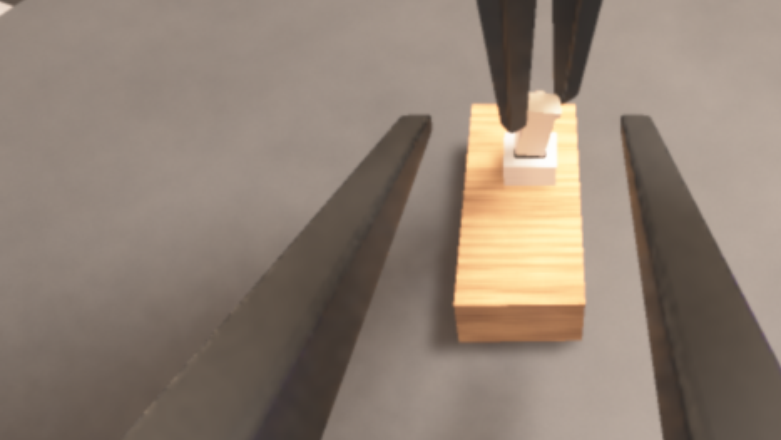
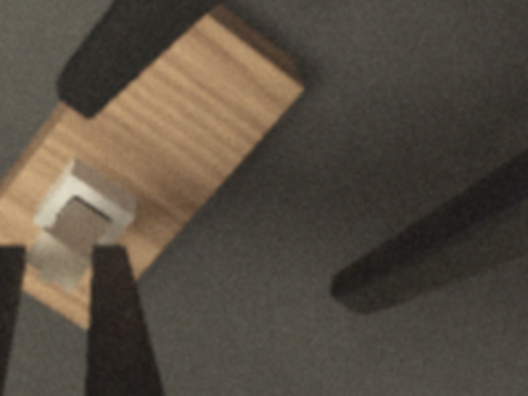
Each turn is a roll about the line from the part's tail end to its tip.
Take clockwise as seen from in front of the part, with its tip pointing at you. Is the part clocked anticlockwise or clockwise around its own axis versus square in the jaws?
Anticlockwise
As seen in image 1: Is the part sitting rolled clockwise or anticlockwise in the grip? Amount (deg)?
32 degrees clockwise
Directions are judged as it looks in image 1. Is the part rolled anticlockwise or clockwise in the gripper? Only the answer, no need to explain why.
Clockwise
